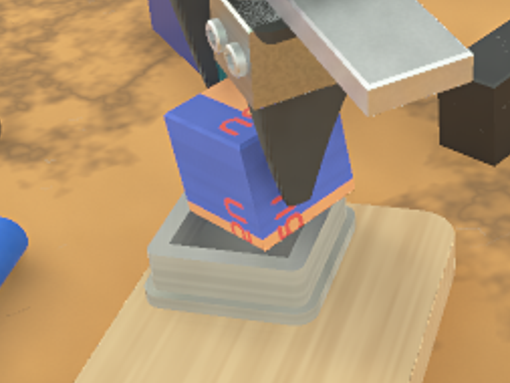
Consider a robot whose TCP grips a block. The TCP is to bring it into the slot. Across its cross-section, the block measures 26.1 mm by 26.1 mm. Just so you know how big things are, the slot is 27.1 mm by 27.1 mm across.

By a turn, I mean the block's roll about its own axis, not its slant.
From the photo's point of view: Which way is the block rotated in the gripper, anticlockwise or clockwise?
Anticlockwise
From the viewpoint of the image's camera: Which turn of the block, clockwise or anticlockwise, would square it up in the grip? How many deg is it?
Clockwise, 17°
